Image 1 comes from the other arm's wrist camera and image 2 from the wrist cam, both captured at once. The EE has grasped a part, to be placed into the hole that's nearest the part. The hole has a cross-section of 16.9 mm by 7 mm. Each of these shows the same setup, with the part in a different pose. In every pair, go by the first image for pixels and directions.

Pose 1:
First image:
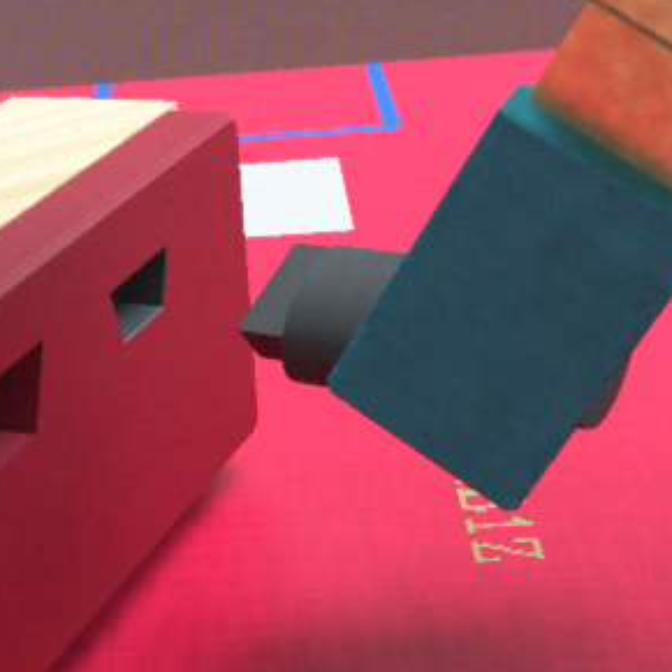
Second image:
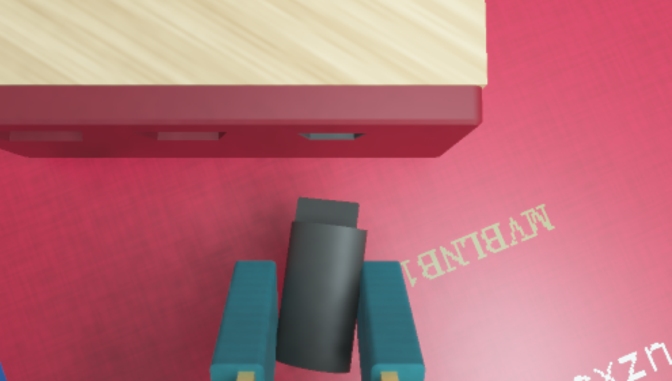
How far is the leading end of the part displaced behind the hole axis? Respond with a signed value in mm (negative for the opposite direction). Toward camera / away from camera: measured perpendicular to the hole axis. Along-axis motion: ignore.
-0.1
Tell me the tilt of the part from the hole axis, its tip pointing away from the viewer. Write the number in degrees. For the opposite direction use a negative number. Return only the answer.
7
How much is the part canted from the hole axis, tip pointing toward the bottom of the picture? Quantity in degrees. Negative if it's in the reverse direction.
-3

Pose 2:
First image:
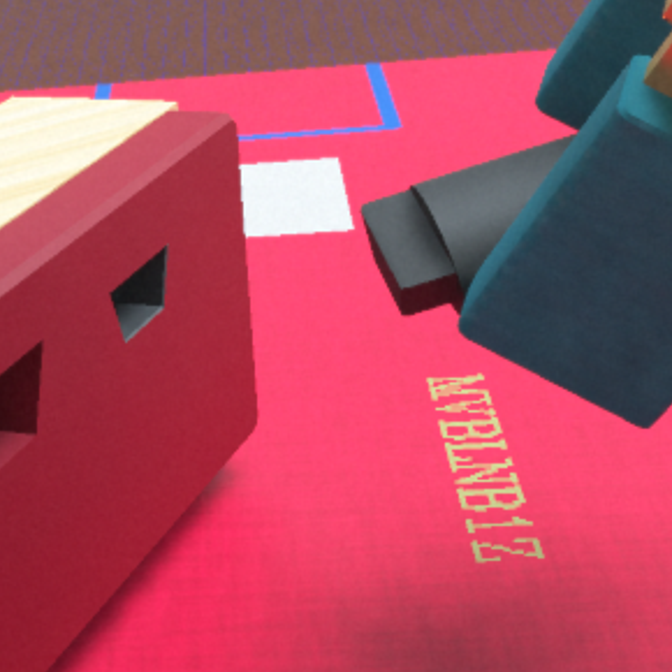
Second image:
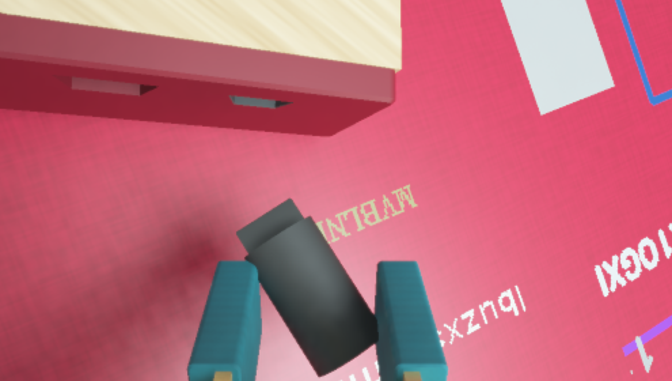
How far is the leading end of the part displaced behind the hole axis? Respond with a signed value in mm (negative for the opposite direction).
-2.0
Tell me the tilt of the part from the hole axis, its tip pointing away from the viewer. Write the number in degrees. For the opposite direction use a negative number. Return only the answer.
-25
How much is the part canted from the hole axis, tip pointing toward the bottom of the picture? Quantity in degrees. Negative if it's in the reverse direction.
22
